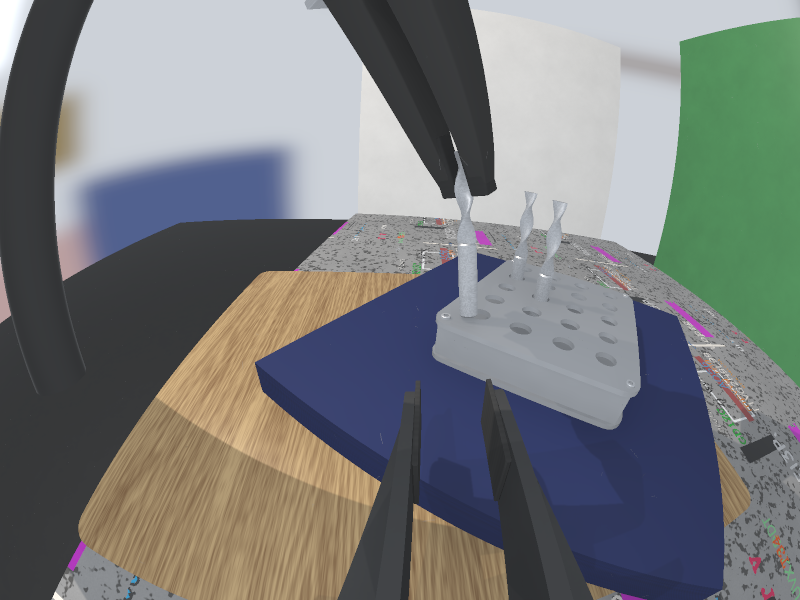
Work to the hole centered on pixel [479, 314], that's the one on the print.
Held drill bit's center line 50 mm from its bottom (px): (465, 205)
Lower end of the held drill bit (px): (468, 315)
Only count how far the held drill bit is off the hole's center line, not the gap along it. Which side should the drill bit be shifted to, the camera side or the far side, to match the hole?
The far side, 6.7 mm.
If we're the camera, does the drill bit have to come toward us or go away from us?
away from us
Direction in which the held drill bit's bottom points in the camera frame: [0.07, 0.96, 0.27]
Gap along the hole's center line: 1.6 mm
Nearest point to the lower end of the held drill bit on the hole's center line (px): (480, 311)
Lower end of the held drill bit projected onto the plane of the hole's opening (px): (468, 318)
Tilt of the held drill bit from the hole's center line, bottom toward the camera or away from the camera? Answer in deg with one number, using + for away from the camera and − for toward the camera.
-10
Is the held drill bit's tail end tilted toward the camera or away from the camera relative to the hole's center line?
Away
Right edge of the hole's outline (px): (490, 315)
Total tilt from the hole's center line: 13°
